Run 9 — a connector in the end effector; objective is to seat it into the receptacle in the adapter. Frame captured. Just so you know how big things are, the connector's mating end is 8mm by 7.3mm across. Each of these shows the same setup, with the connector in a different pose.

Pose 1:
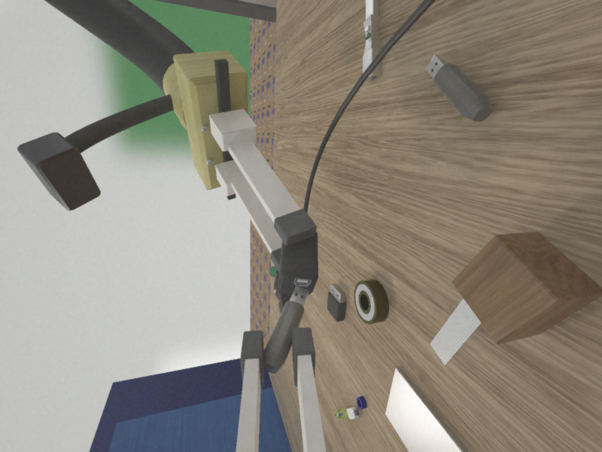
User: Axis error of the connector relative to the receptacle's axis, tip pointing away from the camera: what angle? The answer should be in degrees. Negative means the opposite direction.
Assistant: +13

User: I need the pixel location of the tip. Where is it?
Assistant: (301, 291)

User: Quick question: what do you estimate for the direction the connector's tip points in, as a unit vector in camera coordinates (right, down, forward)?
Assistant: [0.32, -0.59, 0.74]

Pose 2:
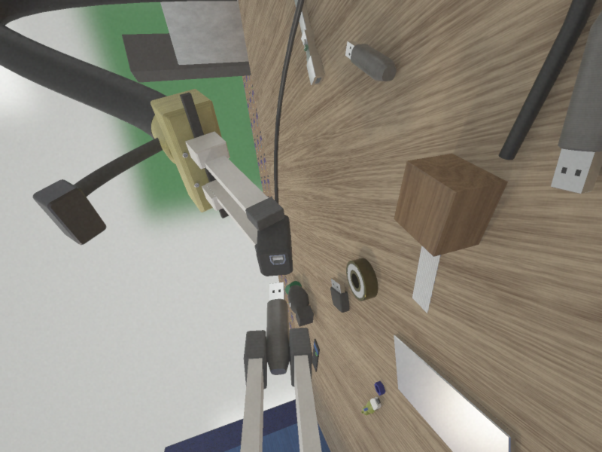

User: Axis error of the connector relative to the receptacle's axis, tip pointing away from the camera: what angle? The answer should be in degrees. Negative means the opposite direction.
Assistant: 0

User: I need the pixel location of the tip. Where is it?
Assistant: (277, 286)

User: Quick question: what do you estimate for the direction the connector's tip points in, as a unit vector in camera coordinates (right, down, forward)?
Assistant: [-0.07, -0.70, 0.71]

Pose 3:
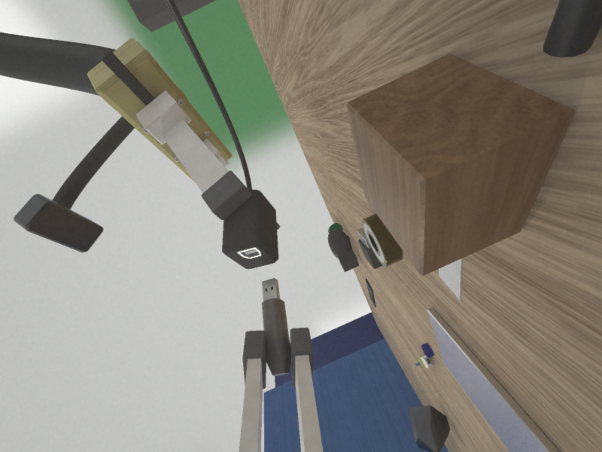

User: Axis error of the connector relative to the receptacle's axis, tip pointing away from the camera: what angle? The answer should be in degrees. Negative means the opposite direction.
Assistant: +1

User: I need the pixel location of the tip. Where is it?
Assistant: (270, 281)

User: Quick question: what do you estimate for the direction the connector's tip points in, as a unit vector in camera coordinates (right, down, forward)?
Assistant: [-0.15, -0.83, 0.53]

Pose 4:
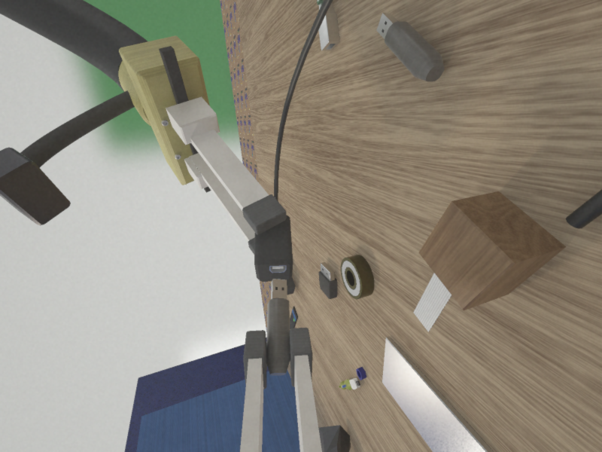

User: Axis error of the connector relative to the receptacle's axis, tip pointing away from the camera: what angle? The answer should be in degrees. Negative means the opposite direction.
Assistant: +1

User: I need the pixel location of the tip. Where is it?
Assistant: (278, 281)

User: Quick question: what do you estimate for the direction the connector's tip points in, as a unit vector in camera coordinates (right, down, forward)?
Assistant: [-0.04, -0.82, 0.57]

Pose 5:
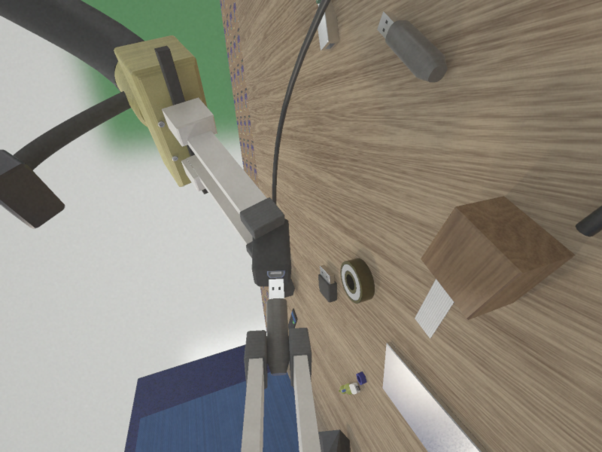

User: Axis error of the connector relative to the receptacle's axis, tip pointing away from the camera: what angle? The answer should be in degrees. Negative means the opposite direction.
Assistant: 0

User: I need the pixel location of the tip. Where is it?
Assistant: (276, 281)

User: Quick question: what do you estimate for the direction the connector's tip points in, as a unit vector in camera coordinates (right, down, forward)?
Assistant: [-0.07, -0.83, 0.56]

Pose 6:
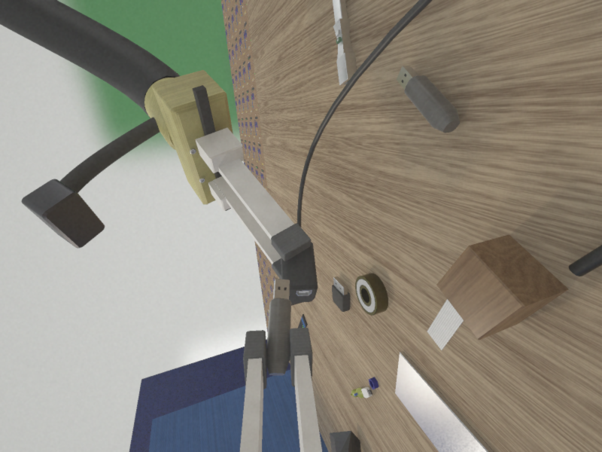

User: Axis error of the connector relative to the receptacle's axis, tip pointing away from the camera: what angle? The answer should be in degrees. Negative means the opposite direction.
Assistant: 0

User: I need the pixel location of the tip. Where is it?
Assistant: (281, 281)

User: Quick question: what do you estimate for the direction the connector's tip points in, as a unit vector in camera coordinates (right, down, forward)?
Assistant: [0.01, -0.82, 0.57]

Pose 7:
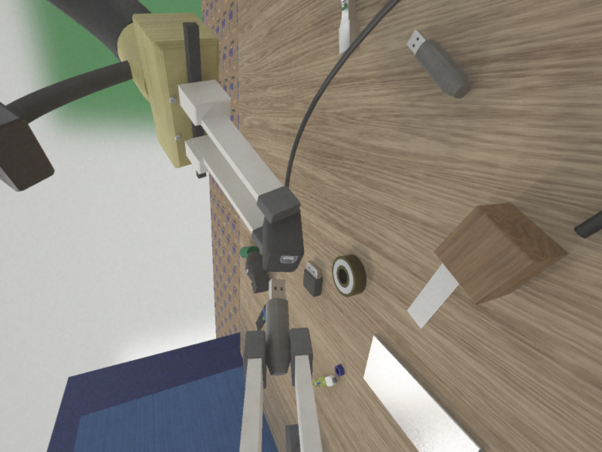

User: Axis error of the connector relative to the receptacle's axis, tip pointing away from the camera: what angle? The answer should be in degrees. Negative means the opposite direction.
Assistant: 0

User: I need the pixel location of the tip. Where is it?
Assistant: (276, 281)

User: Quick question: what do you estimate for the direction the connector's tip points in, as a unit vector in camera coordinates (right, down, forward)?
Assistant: [-0.07, -0.83, 0.56]

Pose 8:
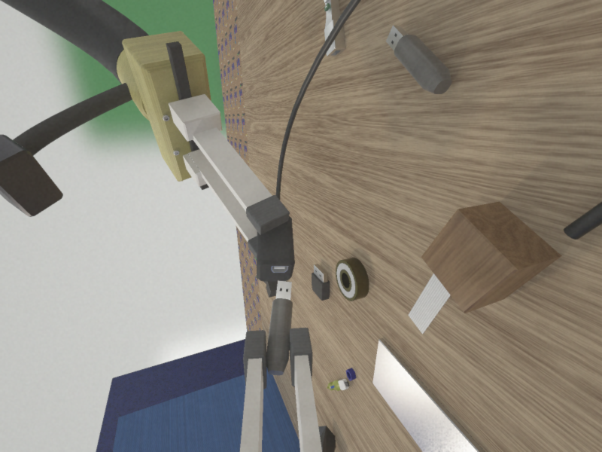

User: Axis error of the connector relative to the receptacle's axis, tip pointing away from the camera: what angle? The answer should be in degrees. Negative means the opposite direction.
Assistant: +7

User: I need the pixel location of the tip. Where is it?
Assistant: (284, 284)

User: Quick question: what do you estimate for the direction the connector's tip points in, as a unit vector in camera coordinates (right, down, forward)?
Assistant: [0.05, -0.75, 0.66]
